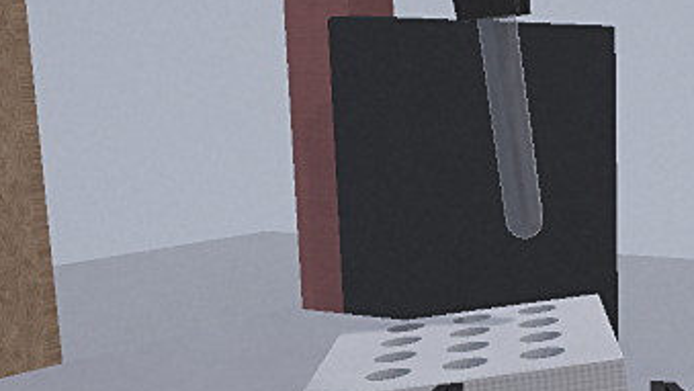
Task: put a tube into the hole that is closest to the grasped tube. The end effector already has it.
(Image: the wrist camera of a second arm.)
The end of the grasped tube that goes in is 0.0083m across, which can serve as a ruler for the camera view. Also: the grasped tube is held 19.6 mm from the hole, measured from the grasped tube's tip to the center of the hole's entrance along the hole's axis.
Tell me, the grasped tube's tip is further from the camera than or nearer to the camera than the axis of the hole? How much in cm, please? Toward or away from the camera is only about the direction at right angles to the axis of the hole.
Can't tell exactly from this view: probably between 0.80 cm nearer and 0.30 cm further. A closer look or another angle would help.
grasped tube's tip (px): [526, 237]
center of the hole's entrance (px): [538, 322]
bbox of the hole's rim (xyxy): [518, 317, 559, 327]
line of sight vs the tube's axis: 82.5°
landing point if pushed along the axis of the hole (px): [538, 322]
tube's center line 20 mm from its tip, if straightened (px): [514, 148]
